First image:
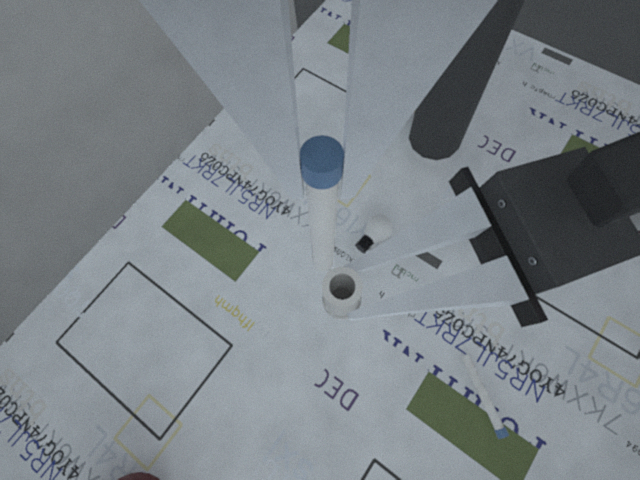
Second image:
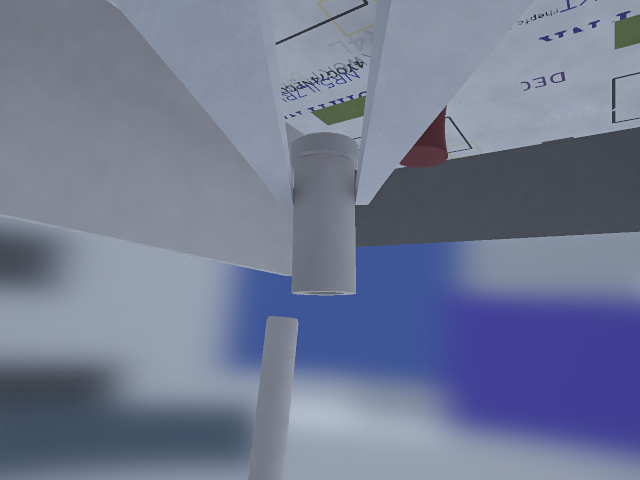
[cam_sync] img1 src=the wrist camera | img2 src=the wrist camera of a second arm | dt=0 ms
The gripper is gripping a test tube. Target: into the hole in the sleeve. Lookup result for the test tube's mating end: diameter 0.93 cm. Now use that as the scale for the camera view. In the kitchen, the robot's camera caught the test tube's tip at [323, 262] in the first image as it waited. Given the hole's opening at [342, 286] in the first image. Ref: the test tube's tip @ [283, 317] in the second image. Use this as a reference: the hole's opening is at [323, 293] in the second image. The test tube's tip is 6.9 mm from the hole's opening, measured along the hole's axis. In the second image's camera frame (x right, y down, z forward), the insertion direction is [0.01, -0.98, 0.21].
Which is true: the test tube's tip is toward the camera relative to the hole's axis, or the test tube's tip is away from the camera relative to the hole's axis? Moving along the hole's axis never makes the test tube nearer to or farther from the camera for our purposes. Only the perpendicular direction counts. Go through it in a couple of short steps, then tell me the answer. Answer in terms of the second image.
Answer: Tip at [283, 317], hole at [323, 293]
Gap along the axis ≈ 6.9 mm
Pushed straight in, it lands at [283, 294]
Its miss has a component of 1.1 px away from the camera
Scale that way ≈ 0.22 px/mm
Offset = 1.1 / 0.22 = 5.0 mm
=> away
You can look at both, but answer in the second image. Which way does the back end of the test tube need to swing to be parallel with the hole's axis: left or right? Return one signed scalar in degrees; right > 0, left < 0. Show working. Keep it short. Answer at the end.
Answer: Tip at [283, 317]
30 mm back along its center line: [271, 429]
If it were straight, that would be at [280, 428]
The difference has a component of 8.8 px left
At about 3.65 px/mm, that's 8.8 / 3.65 = 2.4 mm
Its back end leans asin(2.4 / 30) = 5° that way, so its tip points right
=> 5
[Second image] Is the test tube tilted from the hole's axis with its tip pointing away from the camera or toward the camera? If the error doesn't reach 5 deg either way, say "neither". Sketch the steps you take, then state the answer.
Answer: If it were straight, the test tube would be seen about 90° from end-on
It's seen about 87° from end-on
Its back end leans 90 - 87 = 3° toward the camera, so its tip points away from the camera
=> neither
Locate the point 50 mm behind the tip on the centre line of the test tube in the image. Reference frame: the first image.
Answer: [322, 213]
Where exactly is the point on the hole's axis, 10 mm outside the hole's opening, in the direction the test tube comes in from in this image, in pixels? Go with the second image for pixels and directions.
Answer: [323, 329]
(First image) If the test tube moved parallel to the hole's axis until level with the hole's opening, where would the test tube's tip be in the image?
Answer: [323, 265]
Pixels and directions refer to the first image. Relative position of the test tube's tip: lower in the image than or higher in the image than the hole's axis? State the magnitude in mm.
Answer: higher, 9.7 mm
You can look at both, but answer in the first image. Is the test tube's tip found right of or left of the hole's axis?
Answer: left
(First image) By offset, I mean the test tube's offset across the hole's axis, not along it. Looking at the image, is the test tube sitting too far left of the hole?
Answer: Yes
